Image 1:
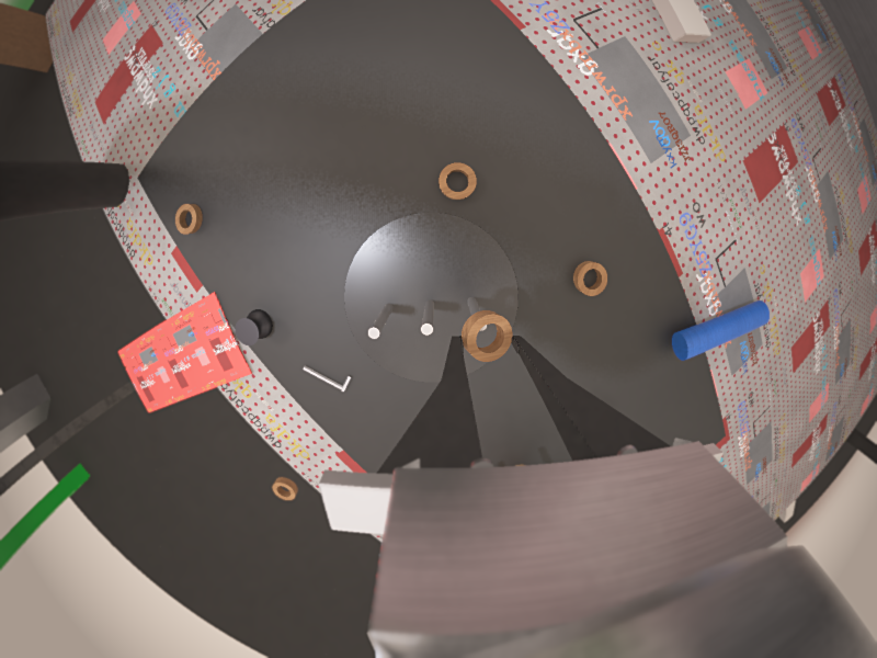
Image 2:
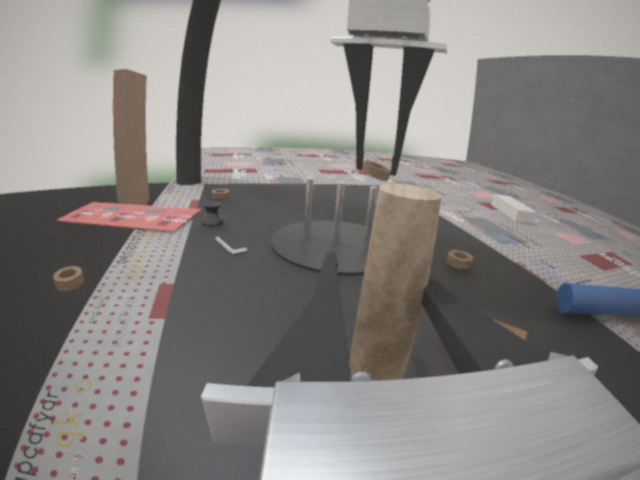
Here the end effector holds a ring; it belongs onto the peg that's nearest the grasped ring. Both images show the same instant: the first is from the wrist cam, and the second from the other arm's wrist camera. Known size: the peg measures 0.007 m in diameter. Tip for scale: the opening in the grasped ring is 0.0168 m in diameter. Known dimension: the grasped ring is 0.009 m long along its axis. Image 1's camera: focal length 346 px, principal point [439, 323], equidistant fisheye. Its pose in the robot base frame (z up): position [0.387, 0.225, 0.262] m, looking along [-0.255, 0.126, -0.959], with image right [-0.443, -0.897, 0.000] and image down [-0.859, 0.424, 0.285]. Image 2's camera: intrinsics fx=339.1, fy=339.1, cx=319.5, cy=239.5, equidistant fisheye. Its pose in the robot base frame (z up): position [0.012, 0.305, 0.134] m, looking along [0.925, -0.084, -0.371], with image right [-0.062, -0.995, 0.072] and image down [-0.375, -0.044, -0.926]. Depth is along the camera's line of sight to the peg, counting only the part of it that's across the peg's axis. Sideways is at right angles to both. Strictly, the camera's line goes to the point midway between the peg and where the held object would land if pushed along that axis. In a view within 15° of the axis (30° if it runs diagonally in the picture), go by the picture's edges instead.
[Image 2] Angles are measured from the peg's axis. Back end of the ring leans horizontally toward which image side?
Right
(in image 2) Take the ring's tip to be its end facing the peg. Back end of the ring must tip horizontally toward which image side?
Left
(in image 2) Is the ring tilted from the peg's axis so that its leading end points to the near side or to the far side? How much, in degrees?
far side, 4°
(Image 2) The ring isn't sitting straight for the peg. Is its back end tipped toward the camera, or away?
Toward
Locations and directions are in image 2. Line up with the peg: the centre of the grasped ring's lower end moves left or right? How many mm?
right, 0.2 mm
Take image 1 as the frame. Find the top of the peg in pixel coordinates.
[481, 325]
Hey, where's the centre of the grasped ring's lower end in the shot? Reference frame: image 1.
[483, 333]
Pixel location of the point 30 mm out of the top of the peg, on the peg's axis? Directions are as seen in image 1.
[487, 342]
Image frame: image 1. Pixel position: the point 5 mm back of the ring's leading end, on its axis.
[487, 336]
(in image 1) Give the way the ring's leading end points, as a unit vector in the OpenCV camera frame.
[-0.29, -0.27, 0.92]
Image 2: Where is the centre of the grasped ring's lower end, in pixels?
[374, 174]
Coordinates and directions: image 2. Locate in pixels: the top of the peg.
[373, 187]
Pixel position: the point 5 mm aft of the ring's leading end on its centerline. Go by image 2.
[376, 170]
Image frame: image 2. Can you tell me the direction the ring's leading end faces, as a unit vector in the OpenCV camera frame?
[-0.33, 0.83, 0.45]
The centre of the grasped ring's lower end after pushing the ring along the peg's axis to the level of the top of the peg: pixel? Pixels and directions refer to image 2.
[373, 187]
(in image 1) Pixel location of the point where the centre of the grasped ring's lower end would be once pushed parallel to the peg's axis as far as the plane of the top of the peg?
[480, 326]
